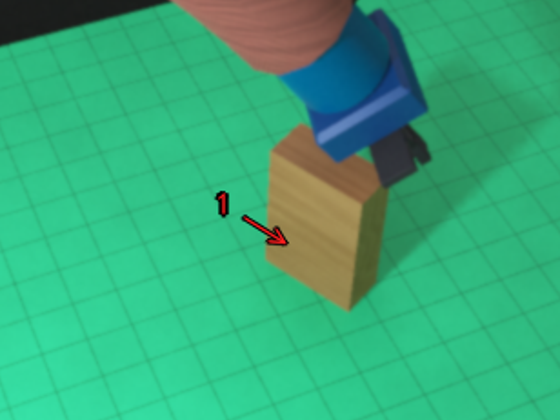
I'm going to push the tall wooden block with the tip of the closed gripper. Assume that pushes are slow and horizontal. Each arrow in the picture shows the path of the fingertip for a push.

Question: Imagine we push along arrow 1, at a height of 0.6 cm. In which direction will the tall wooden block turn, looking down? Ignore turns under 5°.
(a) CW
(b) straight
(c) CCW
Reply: b
